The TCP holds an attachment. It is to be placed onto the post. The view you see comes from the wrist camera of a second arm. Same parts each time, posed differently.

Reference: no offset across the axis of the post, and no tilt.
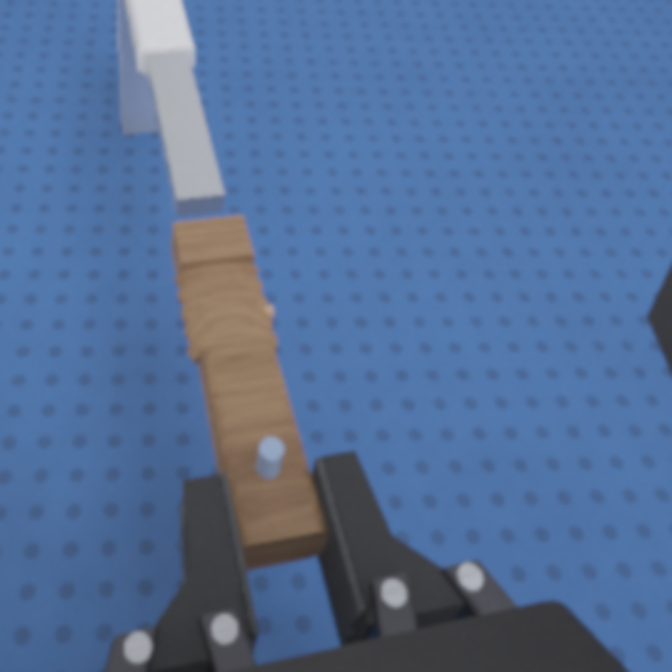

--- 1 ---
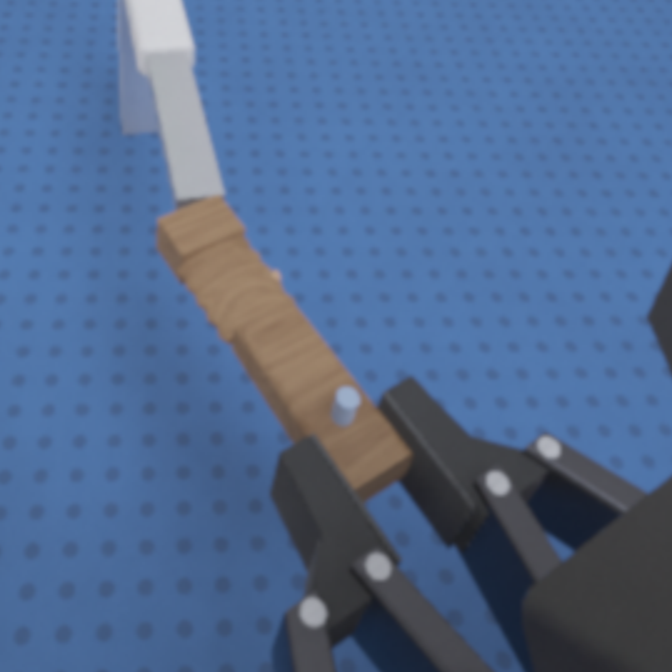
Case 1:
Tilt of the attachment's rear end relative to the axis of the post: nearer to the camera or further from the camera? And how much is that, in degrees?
5° further
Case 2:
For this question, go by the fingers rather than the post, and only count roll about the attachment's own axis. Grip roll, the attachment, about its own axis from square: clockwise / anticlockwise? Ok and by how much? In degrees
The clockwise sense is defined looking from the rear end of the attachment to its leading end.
0°
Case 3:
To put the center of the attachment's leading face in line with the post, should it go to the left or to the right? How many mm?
4 mm right

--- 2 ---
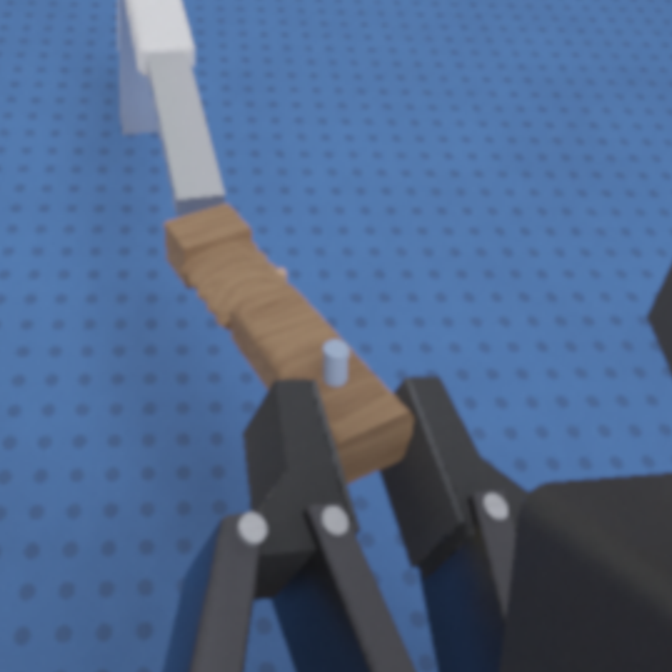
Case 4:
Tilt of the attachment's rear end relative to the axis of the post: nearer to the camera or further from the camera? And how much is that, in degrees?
13° nearer
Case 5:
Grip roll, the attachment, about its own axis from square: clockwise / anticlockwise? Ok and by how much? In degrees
16° anticlockwise
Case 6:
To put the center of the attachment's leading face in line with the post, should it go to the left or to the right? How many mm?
2 mm right

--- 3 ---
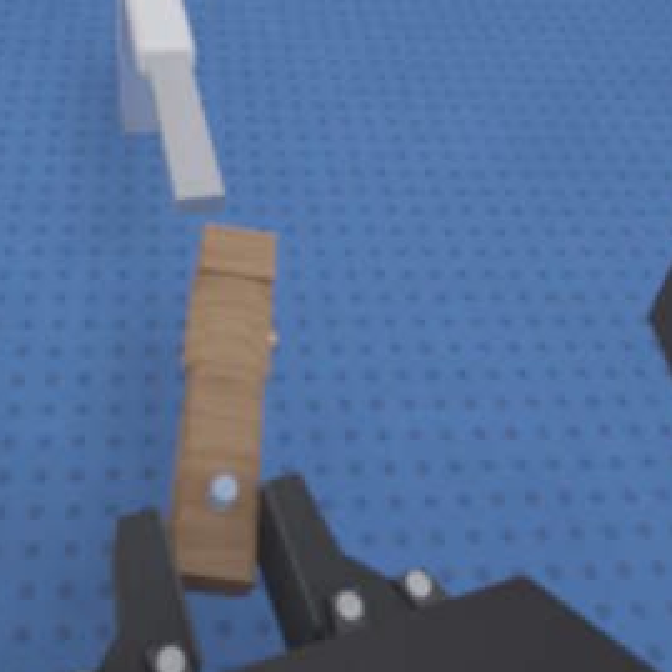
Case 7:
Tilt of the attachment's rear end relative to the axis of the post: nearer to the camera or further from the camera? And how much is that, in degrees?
2° further
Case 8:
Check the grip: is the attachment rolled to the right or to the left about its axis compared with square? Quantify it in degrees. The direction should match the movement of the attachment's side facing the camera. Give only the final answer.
2° left
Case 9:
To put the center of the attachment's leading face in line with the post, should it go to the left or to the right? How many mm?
7 mm left

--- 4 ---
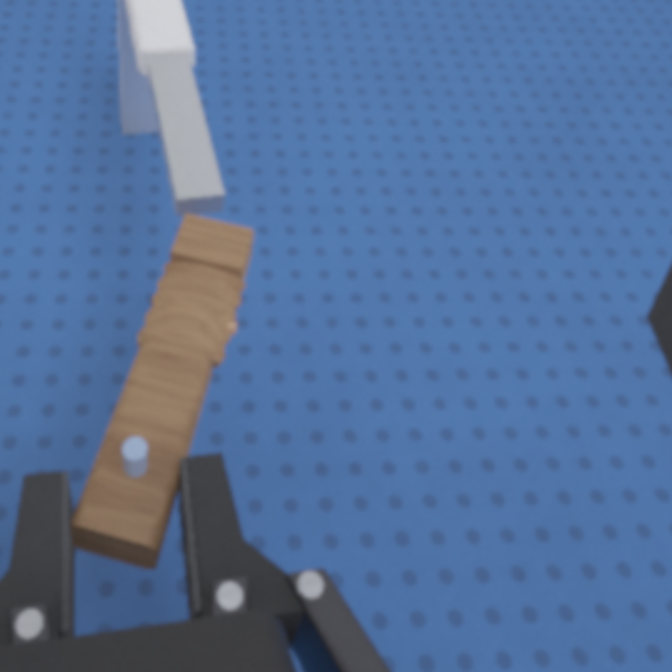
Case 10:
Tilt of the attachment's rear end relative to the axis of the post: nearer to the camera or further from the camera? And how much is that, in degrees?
4° nearer
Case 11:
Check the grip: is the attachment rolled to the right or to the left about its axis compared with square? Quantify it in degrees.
0°
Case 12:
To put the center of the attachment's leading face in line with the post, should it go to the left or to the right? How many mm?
3 mm left

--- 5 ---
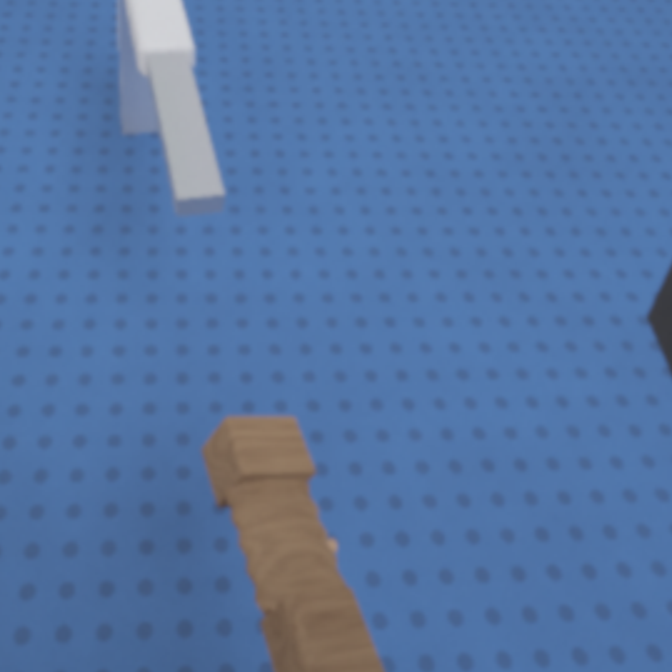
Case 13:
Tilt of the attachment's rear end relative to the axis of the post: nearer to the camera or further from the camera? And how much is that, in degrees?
0°
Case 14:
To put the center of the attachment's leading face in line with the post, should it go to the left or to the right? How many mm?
1 mm right

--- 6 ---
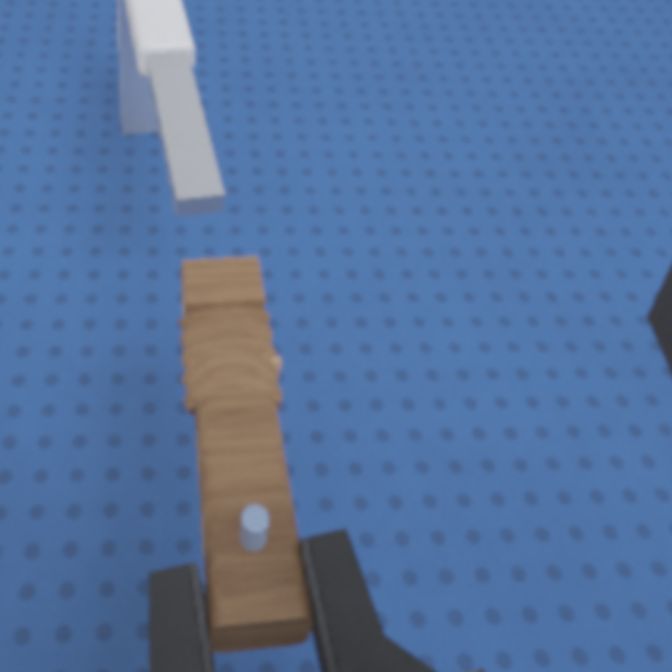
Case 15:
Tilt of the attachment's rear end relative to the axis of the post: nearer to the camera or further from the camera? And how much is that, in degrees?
3° nearer
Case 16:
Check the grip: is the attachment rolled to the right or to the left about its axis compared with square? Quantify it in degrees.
6° right
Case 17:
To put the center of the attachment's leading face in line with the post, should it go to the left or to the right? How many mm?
1 mm left
